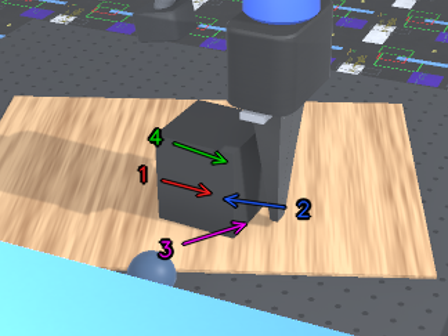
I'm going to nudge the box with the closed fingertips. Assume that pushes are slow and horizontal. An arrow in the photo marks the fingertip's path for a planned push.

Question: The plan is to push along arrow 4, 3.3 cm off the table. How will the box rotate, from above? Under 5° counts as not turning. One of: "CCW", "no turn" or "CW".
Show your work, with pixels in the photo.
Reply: The push goes from [174, 143] to [225, 161].
In the photo, it goes mostly right.
The center of mass is at [215, 167]. Projected to the push's height, it's at [215, 172].
The push's line passes above the center of mass.
Pushing right, above the center of mass, turns it clockwise.
Answer: CW
